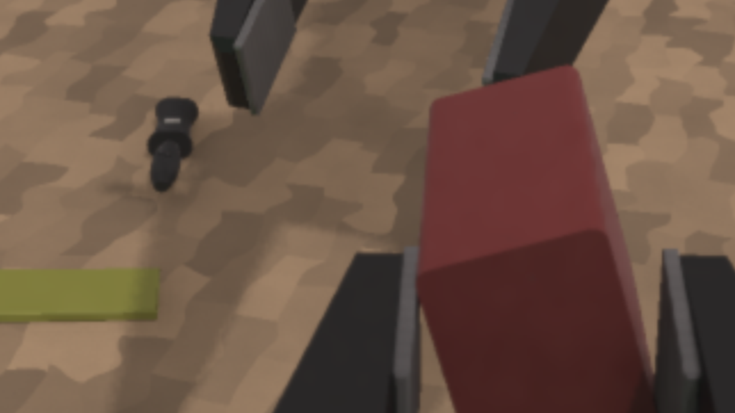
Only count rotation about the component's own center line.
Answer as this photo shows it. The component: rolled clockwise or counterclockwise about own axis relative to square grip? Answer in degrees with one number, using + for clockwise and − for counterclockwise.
-16
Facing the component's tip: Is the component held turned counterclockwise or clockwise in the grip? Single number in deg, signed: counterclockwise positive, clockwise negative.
-16
